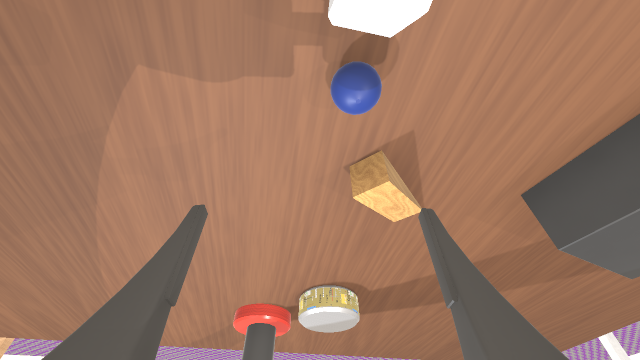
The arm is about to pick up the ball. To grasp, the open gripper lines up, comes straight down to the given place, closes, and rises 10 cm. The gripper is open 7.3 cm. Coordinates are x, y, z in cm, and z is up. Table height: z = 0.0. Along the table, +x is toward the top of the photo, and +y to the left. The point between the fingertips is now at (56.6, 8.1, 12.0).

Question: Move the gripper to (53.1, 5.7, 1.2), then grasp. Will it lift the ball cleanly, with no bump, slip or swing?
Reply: No.
